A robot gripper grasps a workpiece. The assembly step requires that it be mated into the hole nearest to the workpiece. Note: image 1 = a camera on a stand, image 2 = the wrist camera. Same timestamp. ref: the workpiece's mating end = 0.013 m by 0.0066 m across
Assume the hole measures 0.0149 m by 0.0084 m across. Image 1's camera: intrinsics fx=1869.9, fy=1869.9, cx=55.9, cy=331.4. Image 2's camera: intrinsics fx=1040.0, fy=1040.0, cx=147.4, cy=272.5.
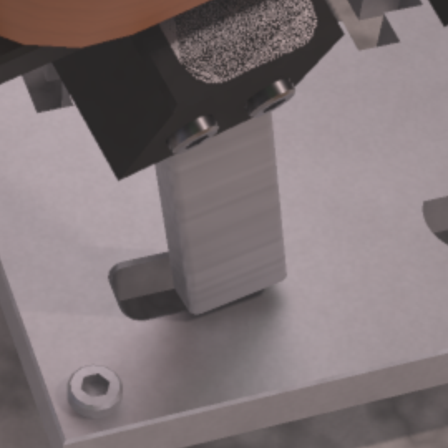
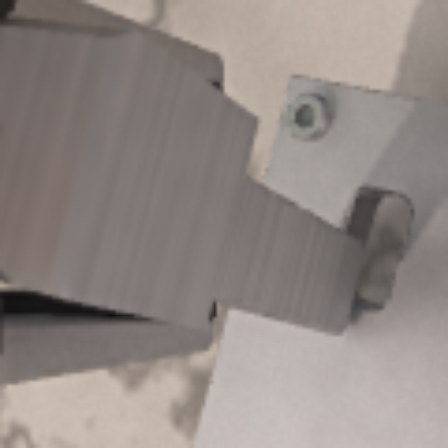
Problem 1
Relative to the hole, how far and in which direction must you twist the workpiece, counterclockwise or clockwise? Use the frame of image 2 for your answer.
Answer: Twist it 5° clockwise.

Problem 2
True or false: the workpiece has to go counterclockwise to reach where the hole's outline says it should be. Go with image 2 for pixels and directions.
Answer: False.

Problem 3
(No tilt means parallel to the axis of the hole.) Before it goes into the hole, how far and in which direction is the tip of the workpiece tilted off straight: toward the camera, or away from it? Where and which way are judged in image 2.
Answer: 10° away from the camera

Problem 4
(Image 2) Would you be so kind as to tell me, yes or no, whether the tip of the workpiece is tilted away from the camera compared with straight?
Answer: Yes

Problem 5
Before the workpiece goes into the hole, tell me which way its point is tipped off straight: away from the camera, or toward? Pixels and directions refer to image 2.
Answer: Away

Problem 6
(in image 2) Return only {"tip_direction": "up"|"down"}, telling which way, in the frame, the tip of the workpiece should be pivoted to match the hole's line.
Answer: {"tip_direction": "up"}

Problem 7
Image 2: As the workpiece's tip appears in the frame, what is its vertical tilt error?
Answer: Tip tilted down

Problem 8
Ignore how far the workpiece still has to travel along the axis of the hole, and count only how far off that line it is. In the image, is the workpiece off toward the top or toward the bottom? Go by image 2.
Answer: Bottom

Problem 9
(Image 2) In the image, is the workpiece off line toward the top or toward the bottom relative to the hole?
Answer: Toward the bottom

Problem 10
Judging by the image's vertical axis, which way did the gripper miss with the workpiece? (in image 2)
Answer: Down

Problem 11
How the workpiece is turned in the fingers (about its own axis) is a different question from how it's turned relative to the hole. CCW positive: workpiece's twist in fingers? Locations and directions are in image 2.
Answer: -11°

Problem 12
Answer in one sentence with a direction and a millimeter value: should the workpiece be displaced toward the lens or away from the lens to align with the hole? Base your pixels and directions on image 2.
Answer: It should be displaced 3.9 mm toward the lens.
